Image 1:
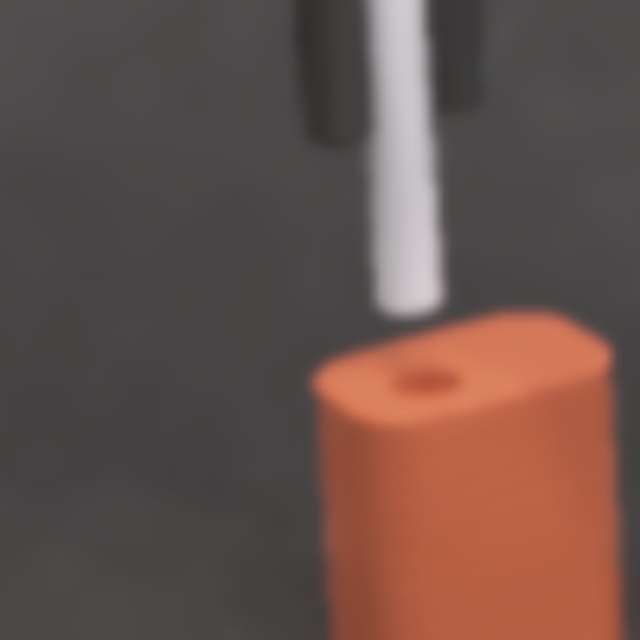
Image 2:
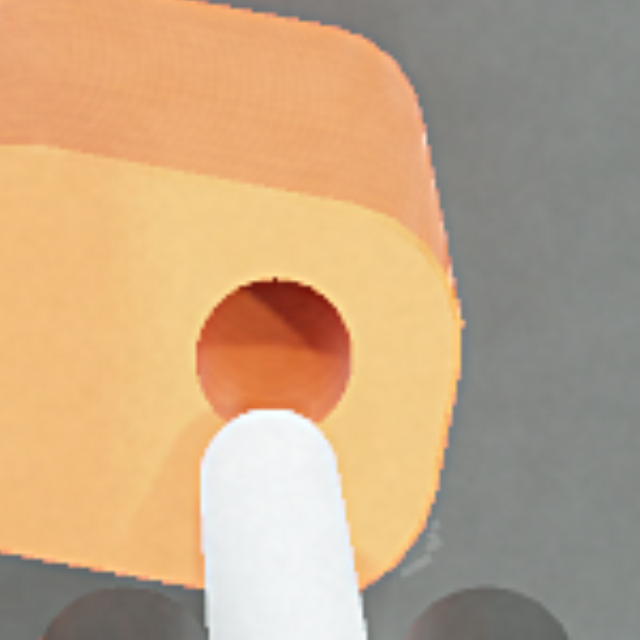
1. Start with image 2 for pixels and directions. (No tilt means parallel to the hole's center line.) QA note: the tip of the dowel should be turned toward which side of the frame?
Right

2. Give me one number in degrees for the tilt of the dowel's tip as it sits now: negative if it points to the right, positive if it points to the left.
+2°

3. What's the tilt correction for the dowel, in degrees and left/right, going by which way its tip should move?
2° right

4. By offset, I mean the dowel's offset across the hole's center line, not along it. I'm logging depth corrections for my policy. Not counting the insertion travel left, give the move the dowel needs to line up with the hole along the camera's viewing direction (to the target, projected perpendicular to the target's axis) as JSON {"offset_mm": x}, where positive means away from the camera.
{"offset_mm": -3}

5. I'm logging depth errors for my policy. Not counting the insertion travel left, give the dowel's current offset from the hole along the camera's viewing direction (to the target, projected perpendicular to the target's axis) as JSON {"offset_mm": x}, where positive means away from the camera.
{"offset_mm": 3}

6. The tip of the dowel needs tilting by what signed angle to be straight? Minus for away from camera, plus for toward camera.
+2°

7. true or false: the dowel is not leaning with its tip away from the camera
false
